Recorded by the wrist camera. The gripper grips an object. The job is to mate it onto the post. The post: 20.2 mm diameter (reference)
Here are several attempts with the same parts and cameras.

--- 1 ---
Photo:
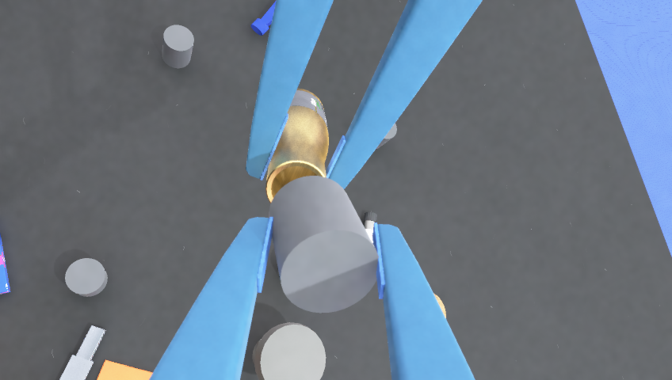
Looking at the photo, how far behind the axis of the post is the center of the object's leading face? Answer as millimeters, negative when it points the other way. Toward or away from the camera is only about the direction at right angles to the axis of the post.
1.7

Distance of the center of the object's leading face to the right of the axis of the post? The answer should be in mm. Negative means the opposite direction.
4.0
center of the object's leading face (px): (309, 212)
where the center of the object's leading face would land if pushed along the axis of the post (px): (309, 194)

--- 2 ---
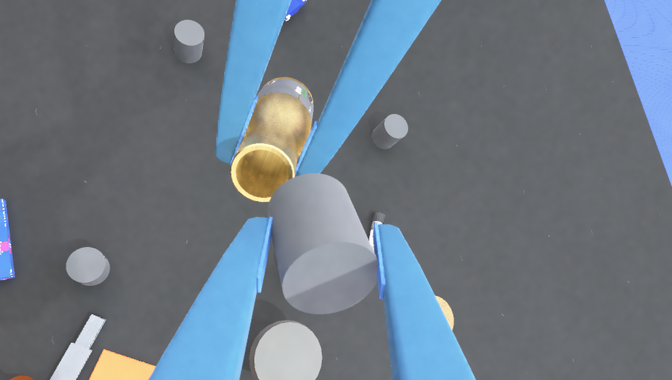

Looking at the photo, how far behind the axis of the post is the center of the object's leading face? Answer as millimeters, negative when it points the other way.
3.3

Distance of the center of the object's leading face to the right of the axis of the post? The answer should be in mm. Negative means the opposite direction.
16.1
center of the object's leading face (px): (308, 207)
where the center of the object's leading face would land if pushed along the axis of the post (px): (310, 193)

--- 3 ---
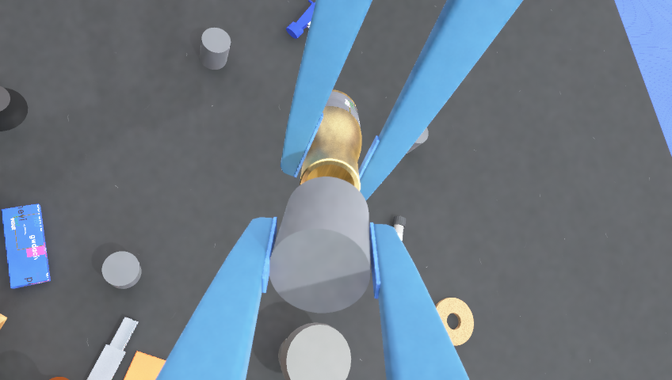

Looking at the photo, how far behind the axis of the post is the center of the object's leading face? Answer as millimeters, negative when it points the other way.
2.0

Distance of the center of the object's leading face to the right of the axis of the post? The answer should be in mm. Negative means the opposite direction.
-0.6
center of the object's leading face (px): (327, 213)
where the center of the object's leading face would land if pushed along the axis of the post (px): (327, 192)
